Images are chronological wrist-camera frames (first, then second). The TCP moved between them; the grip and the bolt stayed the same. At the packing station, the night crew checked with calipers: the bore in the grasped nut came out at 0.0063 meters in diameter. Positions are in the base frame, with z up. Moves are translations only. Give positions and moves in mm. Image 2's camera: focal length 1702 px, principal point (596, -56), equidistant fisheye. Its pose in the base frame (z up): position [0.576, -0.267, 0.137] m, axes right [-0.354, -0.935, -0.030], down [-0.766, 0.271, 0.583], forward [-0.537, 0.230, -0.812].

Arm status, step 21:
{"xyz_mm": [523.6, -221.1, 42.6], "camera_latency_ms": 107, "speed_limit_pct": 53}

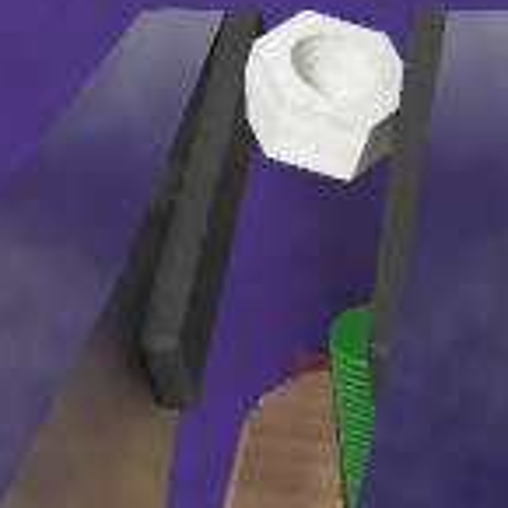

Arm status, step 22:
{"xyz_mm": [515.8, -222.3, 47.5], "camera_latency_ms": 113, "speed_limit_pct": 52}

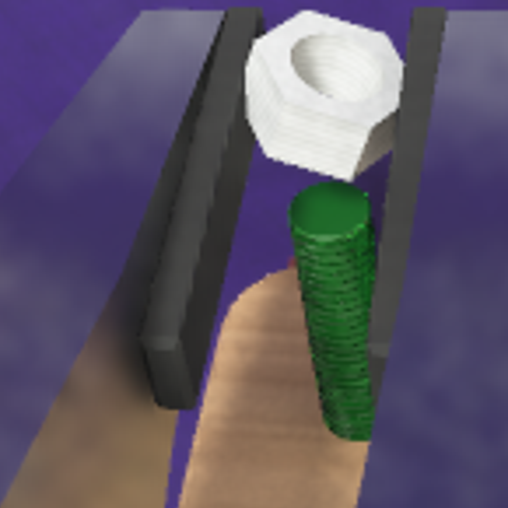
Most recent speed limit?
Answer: 52%
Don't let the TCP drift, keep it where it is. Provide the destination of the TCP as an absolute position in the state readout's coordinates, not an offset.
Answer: [515.8, -222.3, 47.5]
